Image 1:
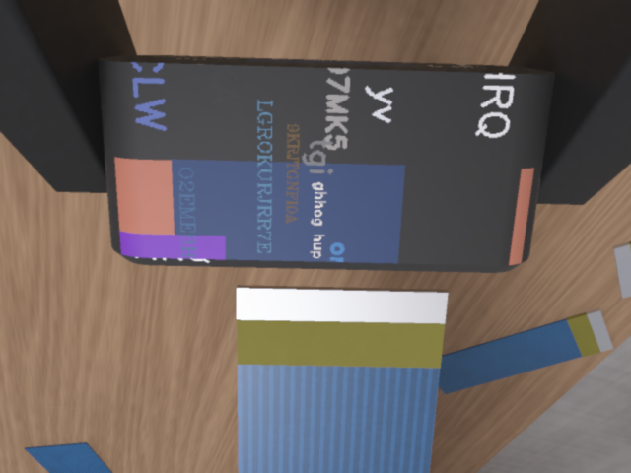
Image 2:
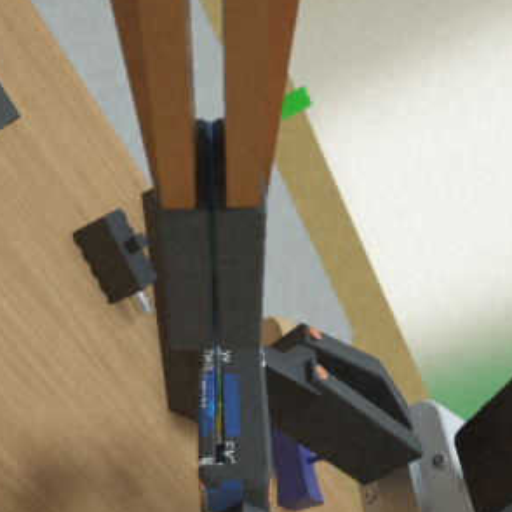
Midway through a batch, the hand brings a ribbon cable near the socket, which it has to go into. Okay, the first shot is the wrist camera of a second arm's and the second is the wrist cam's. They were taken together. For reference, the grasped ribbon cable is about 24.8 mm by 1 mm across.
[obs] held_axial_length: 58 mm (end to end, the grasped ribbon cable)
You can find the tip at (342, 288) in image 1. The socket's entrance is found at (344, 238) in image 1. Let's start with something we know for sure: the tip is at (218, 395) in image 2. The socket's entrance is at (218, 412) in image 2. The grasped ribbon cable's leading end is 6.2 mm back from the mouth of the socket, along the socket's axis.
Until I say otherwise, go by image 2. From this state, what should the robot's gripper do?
It's lined up and straight, so guide it straight in.
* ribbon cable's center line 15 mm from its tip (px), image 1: (337, 399)
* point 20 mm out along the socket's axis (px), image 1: (337, 391)
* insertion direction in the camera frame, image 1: [0.03, -0.95, -0.31]
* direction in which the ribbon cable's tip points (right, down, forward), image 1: [0.03, -0.95, -0.31]
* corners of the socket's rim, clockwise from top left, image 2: (213, 368), (222, 367), (224, 462), (215, 462)
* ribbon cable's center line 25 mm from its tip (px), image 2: (215, 316)
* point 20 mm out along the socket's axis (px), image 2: (216, 354)
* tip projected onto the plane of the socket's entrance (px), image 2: (218, 412)
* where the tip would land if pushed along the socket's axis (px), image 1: (344, 238)
